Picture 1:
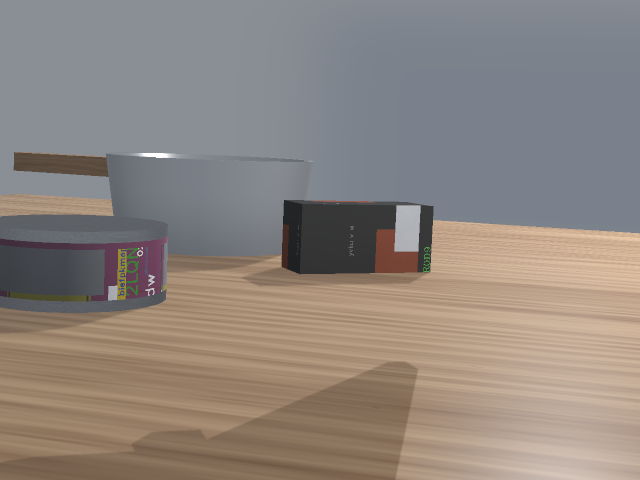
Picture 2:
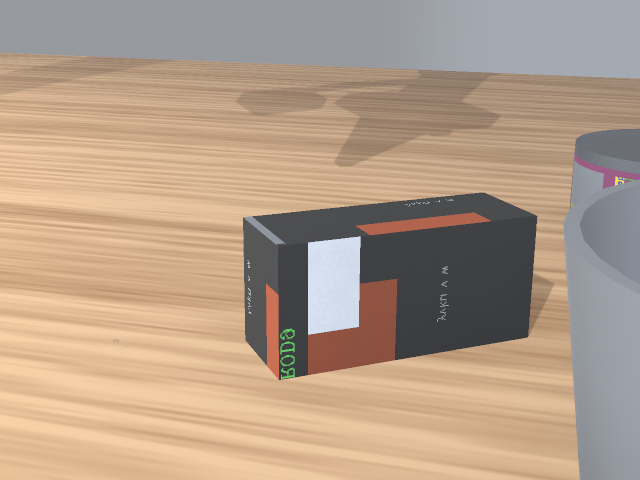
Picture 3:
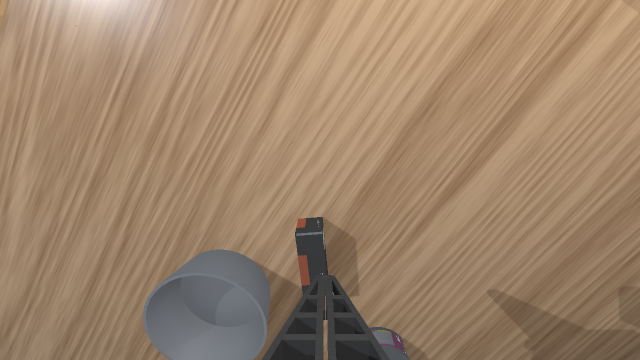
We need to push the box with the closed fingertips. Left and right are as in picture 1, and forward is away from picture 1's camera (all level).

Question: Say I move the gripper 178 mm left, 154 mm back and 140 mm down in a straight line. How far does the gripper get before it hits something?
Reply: All the way
